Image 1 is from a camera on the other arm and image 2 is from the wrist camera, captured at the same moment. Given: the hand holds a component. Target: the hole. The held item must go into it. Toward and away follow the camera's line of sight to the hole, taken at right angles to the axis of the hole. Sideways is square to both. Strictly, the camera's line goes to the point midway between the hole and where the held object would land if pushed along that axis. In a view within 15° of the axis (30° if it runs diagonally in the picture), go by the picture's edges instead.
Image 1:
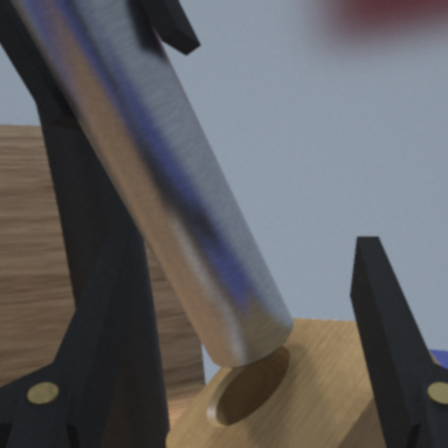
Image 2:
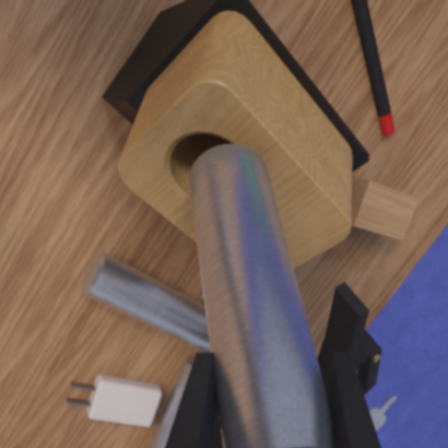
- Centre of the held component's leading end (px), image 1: (254, 342)
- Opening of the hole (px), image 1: (247, 384)
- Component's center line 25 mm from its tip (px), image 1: (221, 278)
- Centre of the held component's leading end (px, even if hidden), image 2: (228, 178)
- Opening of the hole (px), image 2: (208, 174)
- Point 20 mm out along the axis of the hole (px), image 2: (200, 208)
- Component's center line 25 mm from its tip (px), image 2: (237, 224)
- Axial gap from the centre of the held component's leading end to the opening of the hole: 8.7 mm
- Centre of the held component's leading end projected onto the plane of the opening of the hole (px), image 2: (231, 163)
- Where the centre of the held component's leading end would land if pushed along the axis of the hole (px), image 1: (270, 360)

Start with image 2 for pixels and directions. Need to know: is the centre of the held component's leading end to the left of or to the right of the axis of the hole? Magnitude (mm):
7.5 mm right

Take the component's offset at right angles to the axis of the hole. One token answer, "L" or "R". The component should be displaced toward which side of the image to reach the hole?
L

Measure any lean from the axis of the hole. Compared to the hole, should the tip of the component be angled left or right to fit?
Right.

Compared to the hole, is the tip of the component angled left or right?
Left.

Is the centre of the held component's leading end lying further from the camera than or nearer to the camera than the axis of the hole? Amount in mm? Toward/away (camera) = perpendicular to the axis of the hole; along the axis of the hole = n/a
7.6 mm nearer

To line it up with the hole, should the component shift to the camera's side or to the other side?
the other side

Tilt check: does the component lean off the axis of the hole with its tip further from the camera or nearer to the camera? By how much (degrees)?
4° further

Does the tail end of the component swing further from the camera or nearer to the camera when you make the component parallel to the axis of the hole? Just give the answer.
Further

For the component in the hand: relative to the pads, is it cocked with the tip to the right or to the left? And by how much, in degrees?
10° left
